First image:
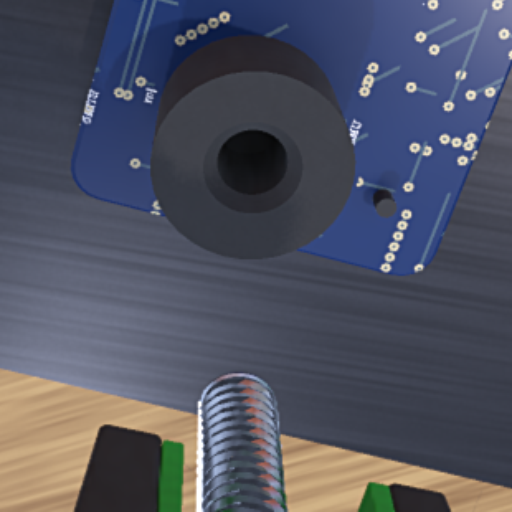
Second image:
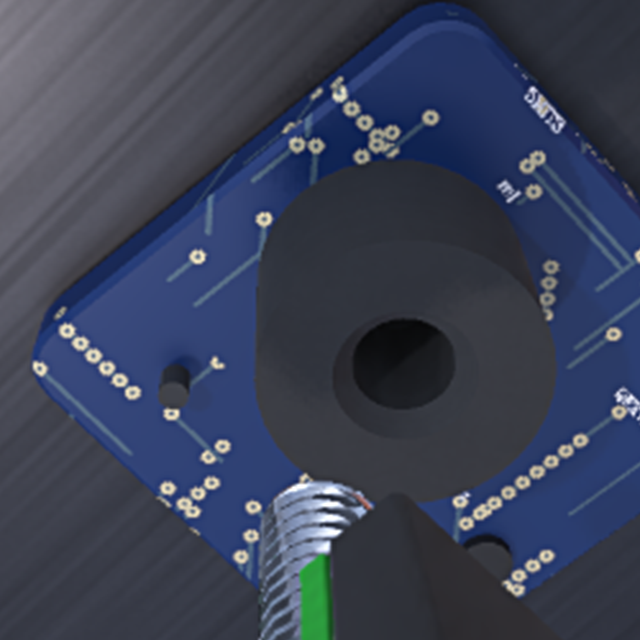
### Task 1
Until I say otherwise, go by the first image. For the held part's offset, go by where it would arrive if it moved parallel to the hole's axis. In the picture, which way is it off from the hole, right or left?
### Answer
left
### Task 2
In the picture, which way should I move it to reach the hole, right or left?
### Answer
right
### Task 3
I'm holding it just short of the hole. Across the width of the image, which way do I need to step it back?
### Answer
To the right.
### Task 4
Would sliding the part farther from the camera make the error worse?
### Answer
Yes
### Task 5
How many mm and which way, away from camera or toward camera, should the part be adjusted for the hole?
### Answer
11.7 mm toward the camera.
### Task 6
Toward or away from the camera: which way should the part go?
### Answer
Toward the camera
